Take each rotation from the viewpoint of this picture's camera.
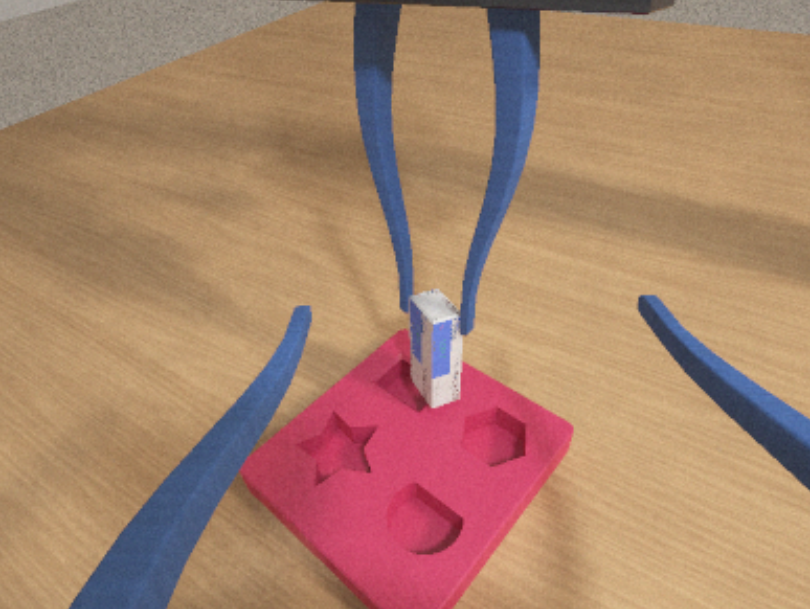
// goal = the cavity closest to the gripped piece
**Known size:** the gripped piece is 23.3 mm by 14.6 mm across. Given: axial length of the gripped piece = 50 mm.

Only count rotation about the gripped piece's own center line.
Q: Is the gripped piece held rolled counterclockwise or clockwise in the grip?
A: Clockwise
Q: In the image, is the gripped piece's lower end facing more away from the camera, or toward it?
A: Away
